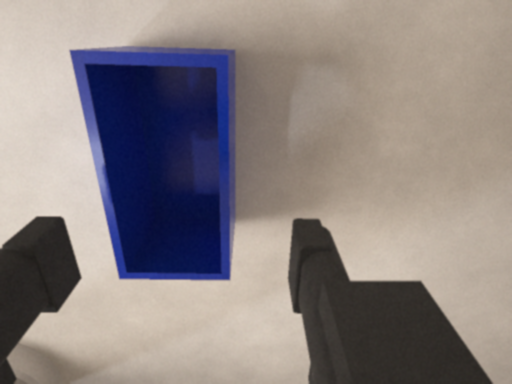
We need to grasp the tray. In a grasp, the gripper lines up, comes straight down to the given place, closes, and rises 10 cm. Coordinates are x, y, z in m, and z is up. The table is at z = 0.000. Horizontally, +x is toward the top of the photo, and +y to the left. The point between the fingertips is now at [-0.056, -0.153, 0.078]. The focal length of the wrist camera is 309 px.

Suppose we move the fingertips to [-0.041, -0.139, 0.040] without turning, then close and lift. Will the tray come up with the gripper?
Yes

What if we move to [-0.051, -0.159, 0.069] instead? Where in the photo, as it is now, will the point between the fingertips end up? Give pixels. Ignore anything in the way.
[205, 222]

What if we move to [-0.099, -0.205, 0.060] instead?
[314, 300]
